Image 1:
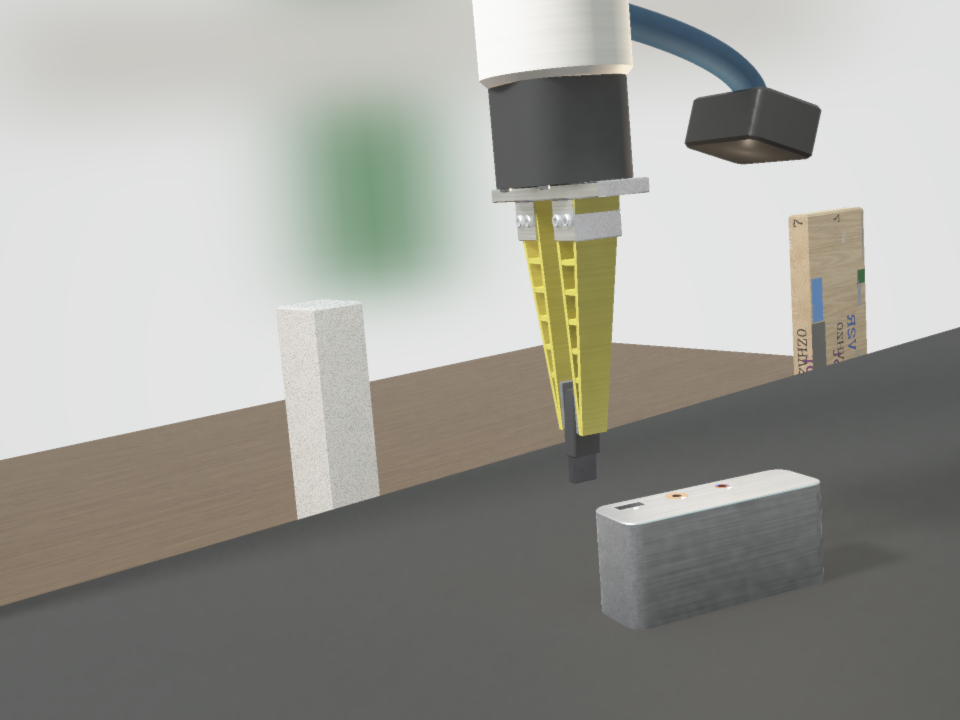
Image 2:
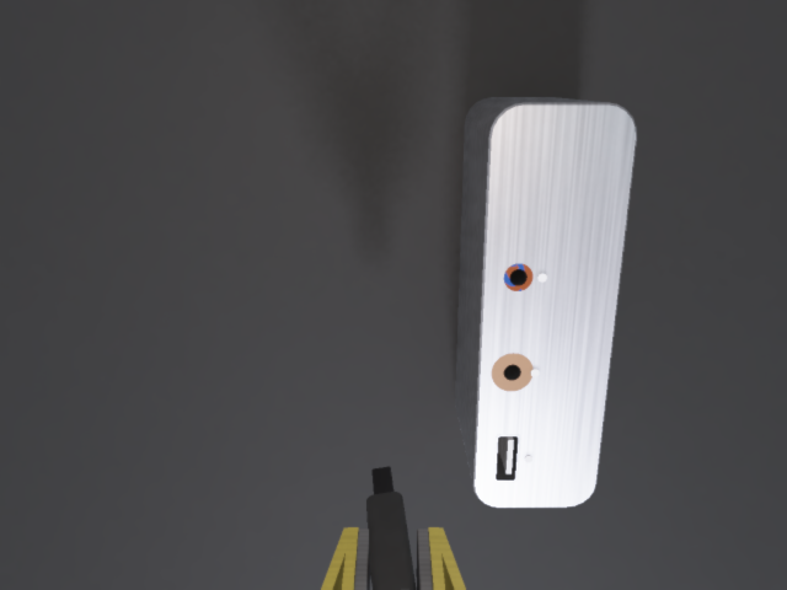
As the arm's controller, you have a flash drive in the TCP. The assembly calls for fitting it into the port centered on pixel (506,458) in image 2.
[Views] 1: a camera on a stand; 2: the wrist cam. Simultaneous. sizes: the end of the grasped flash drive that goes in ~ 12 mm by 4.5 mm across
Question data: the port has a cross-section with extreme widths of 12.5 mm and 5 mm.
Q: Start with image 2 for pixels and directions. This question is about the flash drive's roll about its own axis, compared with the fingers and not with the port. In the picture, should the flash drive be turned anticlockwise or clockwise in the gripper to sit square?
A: clockwise
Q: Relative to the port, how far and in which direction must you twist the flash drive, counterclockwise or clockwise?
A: Twist it 7° clockwise.
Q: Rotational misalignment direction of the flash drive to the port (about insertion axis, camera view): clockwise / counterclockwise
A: counterclockwise
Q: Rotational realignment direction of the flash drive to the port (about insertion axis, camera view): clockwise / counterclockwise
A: clockwise
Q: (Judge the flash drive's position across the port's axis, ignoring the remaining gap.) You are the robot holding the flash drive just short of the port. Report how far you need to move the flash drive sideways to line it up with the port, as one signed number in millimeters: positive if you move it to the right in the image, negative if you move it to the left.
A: +31 mm
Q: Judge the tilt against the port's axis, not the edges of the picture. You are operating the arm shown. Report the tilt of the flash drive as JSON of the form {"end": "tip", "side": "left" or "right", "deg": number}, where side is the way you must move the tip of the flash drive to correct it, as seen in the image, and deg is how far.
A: {"end": "tip", "side": "right", "deg": 4}
